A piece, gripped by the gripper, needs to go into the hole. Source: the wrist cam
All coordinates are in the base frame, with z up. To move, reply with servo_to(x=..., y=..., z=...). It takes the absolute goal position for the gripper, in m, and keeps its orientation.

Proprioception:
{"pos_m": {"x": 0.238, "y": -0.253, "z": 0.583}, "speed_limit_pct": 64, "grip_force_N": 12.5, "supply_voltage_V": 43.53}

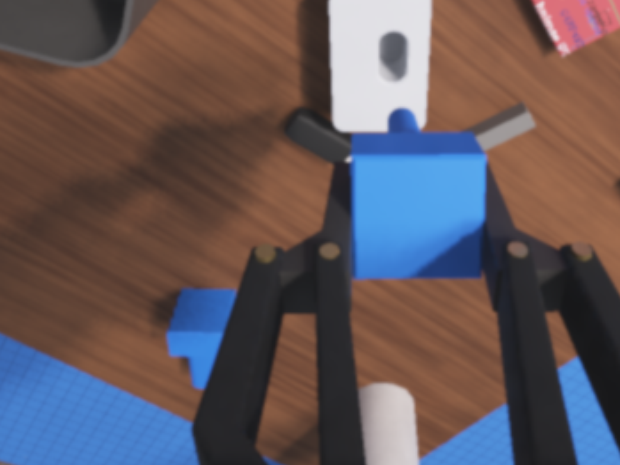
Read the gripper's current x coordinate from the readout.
0.238 m

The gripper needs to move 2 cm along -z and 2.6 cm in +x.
servo_to(x=0.264, y=-0.253, z=0.563)
